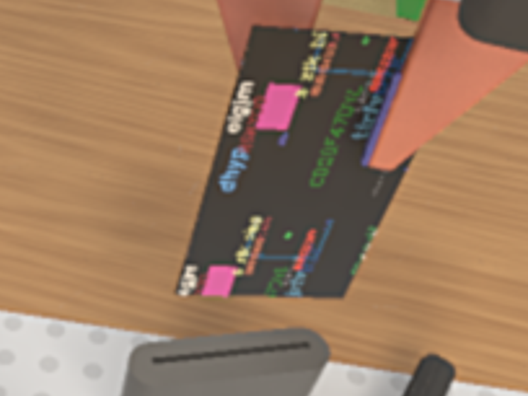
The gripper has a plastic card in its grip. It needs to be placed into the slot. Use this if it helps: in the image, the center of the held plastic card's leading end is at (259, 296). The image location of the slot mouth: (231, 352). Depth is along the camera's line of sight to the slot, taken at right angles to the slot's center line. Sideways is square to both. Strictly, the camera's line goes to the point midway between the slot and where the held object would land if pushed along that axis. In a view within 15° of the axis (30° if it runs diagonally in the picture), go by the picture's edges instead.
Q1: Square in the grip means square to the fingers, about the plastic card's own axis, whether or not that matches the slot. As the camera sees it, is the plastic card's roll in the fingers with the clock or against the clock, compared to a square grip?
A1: against the clock

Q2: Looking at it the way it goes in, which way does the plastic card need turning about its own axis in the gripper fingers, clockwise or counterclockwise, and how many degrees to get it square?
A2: 21.7° clockwise

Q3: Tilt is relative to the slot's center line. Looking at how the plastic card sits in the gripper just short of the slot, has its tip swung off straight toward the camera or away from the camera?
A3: Its tip has swung 5.8° toward the camera.

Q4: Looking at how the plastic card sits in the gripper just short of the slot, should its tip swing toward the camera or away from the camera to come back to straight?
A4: Its tip should swing 5.8° away from the camera.

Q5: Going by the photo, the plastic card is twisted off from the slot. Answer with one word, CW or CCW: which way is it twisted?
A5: CW

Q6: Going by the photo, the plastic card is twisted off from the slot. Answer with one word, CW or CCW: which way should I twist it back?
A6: CCW
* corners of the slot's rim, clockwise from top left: (150, 358), (307, 341), (310, 347), (152, 364)
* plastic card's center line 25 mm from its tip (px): (284, 233)
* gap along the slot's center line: 29 mm
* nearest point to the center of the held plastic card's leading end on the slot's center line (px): (253, 297)
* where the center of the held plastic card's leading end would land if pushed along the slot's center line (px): (238, 351)
